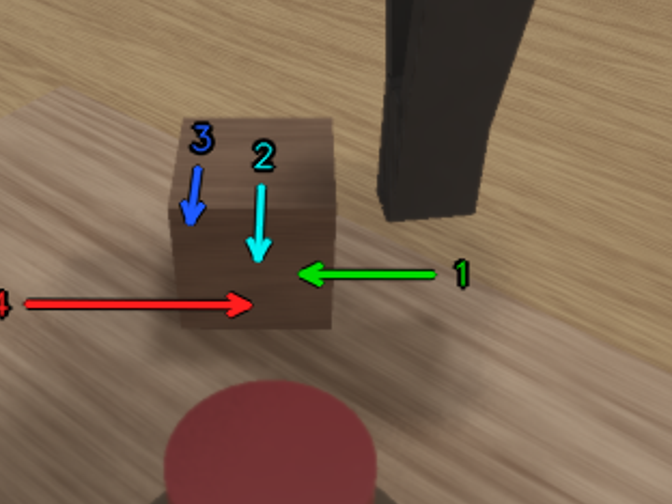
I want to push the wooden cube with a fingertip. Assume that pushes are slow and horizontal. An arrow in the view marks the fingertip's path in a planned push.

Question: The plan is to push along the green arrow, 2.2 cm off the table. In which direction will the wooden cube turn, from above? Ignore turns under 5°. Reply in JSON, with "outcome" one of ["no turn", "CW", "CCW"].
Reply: {"outcome": "CW"}
